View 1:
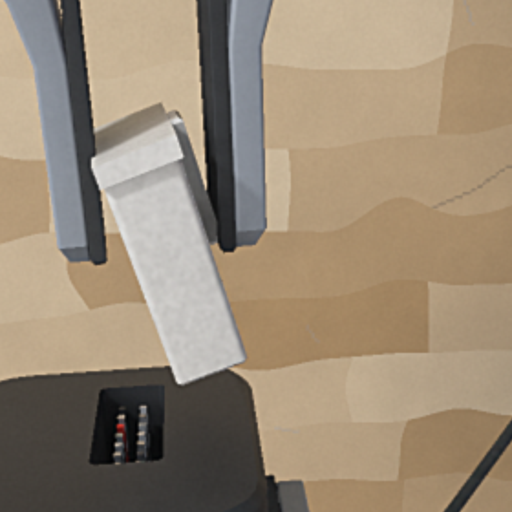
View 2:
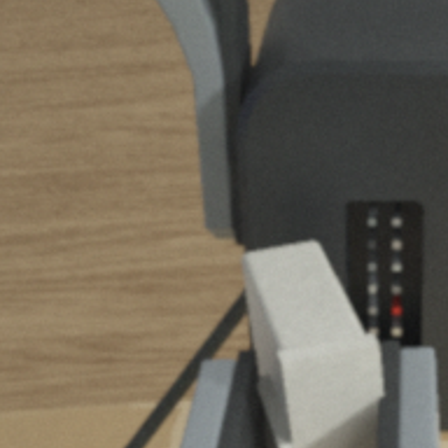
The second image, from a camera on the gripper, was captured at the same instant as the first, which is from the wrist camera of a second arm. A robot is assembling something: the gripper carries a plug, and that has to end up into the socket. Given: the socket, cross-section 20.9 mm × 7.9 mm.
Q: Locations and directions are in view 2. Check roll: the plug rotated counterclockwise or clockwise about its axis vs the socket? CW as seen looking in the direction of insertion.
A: counterclockwise

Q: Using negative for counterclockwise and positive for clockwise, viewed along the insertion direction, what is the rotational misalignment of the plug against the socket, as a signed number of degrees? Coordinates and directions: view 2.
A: -4°

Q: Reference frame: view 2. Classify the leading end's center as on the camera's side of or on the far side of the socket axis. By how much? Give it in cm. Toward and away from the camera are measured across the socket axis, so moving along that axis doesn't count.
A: far side, 0.2 cm

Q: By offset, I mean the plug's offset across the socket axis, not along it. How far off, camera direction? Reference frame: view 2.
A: 2 mm too far from the camera.

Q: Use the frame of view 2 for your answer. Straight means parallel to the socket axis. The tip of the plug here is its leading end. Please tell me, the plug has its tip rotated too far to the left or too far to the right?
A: Too far to the left.

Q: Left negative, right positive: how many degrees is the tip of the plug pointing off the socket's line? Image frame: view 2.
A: -15°

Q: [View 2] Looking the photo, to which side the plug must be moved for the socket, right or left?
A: Right

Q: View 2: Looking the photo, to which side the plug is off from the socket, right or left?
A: Left
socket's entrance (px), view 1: (129, 421)
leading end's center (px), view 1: (204, 341)
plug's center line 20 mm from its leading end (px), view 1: (138, 157)
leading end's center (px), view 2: (291, 341)
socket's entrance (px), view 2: (384, 296)
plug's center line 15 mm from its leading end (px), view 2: (324, 420)
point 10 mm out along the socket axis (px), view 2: (382, 343)
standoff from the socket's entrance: 0.8 cm
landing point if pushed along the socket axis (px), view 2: (297, 300)
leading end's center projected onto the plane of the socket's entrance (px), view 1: (208, 414)
